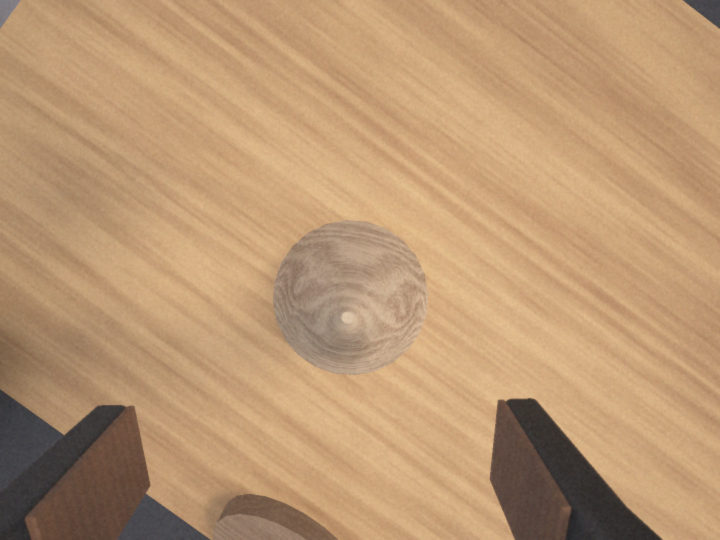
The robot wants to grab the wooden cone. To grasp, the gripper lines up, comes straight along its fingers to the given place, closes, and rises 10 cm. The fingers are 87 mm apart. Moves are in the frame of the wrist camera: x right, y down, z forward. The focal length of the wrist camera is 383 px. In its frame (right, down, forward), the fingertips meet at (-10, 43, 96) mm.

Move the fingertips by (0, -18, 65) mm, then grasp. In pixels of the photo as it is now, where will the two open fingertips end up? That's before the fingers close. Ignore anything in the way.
(232, 332) and (439, 329)

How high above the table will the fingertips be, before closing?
48 mm

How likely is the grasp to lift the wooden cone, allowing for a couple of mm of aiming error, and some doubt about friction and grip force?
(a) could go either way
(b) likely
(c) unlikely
a

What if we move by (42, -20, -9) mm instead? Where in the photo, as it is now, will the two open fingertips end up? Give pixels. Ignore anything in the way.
(307, 373) and (689, 367)

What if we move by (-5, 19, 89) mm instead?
(238, 399) and (419, 397)
